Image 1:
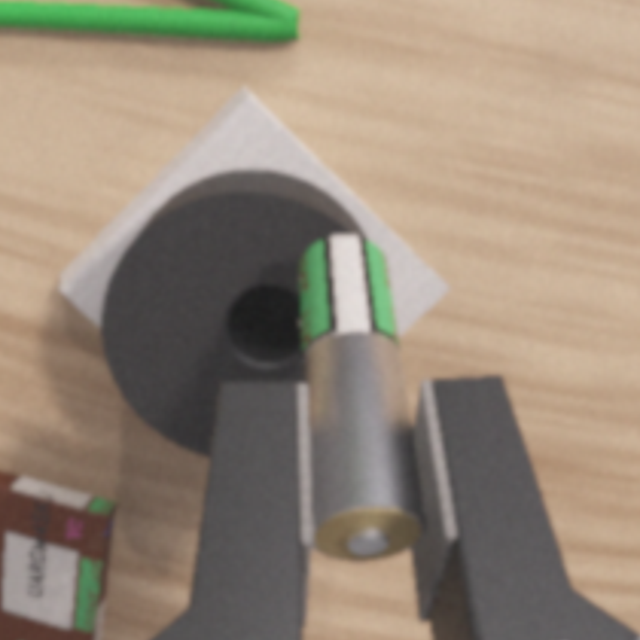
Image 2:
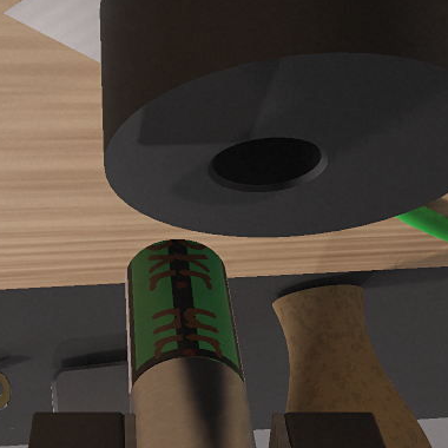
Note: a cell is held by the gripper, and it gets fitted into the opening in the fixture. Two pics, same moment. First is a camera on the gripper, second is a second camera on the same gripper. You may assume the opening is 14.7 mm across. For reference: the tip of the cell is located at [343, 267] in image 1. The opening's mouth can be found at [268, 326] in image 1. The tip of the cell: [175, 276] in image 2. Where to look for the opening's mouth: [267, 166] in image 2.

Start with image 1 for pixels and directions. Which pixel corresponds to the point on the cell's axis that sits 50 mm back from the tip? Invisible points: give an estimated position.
[367, 537]

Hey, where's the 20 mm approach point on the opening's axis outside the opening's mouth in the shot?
[265, 369]

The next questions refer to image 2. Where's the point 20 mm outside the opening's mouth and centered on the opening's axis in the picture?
[287, 312]

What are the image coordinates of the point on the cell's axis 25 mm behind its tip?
[191, 426]

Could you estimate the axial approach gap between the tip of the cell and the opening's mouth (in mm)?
10.0 mm

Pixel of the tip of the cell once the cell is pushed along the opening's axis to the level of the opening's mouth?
[170, 210]

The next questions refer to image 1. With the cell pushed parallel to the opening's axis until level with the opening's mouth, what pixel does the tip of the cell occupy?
[339, 252]

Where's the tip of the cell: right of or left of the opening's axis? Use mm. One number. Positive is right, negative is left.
13.0

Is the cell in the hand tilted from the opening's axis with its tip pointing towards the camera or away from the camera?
Towards

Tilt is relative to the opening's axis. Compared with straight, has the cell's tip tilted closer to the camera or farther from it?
Closer to the camera.

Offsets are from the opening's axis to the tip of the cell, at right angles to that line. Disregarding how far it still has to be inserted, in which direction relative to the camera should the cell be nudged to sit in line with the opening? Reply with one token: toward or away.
away

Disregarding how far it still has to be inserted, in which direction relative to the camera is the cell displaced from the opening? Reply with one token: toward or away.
toward
